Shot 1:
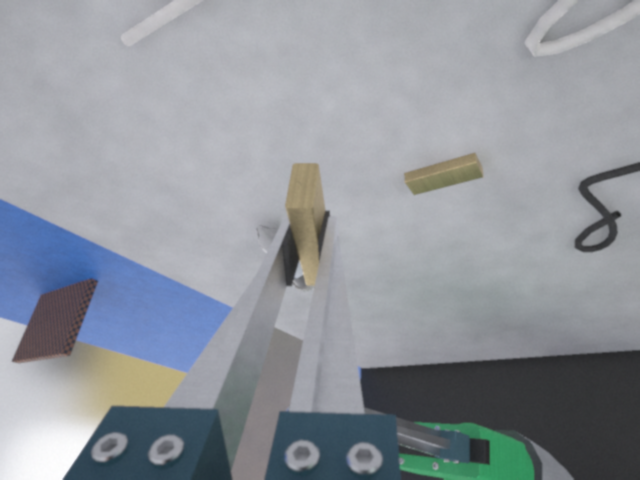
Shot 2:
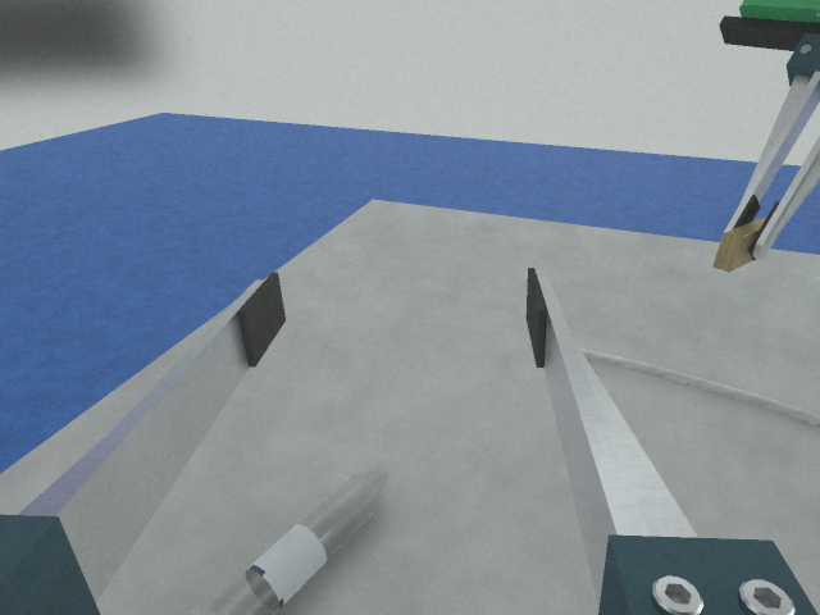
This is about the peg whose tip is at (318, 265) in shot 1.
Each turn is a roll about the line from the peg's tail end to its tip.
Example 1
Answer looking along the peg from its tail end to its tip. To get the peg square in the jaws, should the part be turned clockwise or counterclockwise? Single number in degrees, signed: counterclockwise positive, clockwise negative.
+2.8
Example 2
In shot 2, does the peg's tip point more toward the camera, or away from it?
Toward
